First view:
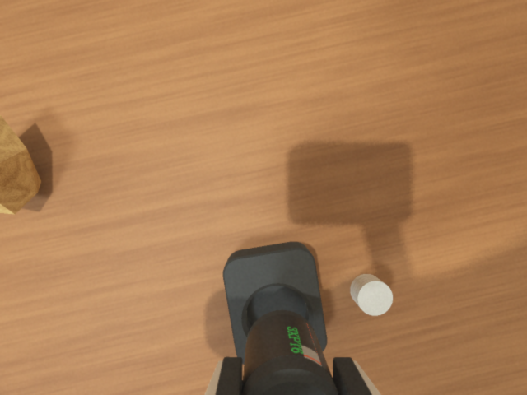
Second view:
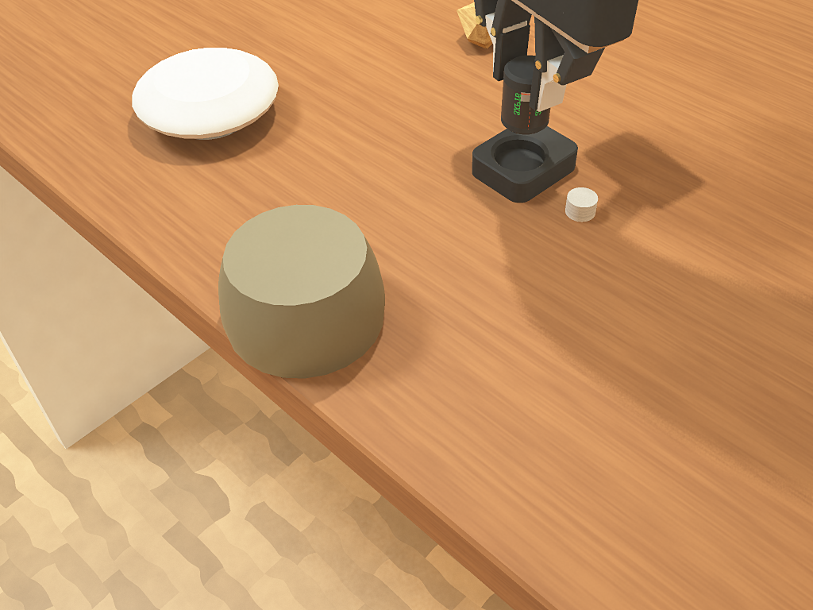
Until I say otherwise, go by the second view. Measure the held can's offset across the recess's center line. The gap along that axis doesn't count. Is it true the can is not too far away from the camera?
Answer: No
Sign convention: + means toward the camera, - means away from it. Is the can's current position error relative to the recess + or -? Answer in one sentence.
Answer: The error is -.
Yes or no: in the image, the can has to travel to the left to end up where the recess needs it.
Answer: Yes
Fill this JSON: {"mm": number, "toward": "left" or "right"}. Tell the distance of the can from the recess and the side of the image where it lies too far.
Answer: {"mm": 1.2, "toward": "right"}
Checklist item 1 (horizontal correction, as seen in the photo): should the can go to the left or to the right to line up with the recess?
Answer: Left
